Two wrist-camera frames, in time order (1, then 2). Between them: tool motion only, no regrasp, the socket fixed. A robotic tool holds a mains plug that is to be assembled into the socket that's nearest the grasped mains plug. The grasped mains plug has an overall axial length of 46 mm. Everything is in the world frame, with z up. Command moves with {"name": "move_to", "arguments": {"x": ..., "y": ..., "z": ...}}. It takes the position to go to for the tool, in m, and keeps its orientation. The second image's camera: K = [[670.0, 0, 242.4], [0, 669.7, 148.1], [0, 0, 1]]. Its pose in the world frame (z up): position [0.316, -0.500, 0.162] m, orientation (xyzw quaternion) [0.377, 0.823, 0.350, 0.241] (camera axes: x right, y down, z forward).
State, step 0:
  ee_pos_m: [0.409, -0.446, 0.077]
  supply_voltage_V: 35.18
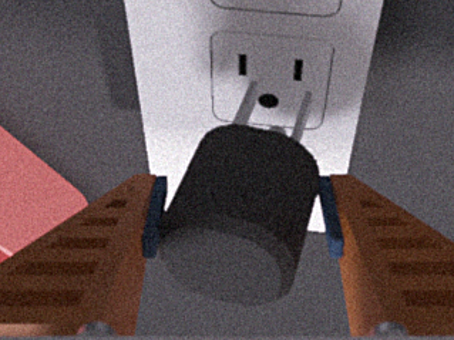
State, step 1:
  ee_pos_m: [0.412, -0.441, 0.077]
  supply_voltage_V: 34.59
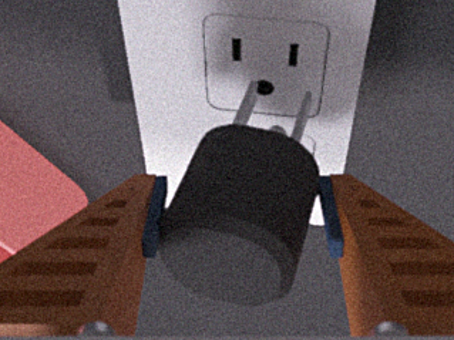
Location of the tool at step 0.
[0.409, -0.446, 0.077]
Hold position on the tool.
{"name": "move_to", "arguments": {"x": 0.412, "y": -0.441, "z": 0.077}}
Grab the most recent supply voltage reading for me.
34.59 V
